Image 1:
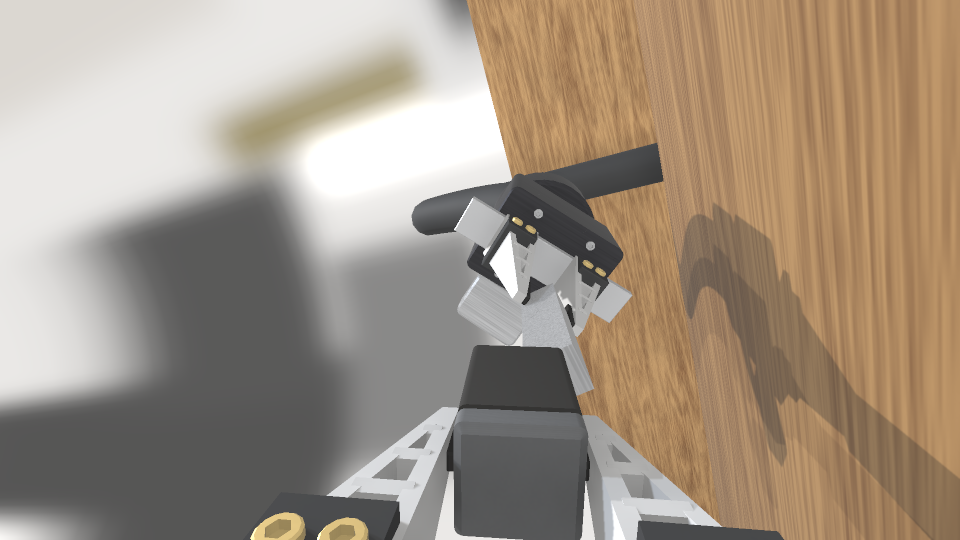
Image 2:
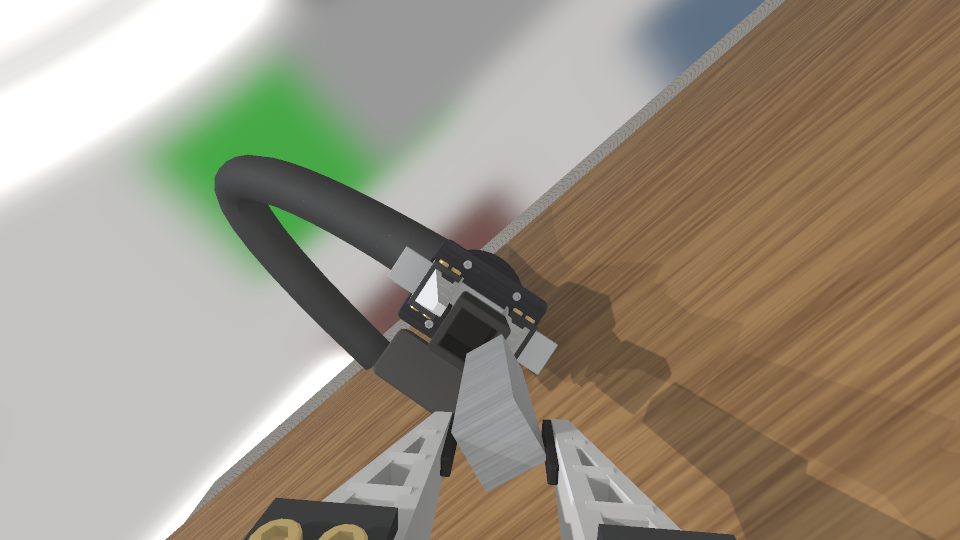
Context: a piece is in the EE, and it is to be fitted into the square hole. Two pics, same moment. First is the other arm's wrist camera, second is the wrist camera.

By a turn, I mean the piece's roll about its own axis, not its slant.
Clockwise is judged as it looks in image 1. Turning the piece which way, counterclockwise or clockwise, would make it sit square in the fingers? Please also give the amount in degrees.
counterclockwise, 31.9°
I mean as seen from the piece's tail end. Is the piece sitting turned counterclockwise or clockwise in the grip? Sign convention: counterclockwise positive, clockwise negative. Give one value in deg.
31.9
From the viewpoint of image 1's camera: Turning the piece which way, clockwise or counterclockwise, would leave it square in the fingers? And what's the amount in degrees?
counterclockwise, 31.9°
